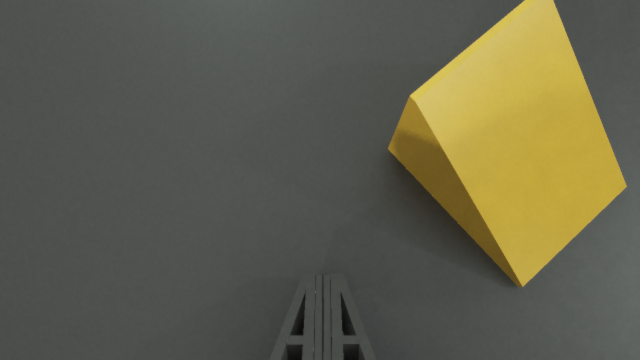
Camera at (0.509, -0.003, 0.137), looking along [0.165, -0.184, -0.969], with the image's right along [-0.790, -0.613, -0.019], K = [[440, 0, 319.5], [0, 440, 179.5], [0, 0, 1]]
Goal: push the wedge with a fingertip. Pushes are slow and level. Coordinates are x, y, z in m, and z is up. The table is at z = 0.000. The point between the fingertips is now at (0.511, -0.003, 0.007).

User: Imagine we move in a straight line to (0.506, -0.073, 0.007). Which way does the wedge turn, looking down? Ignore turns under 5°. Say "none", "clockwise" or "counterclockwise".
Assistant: clockwise
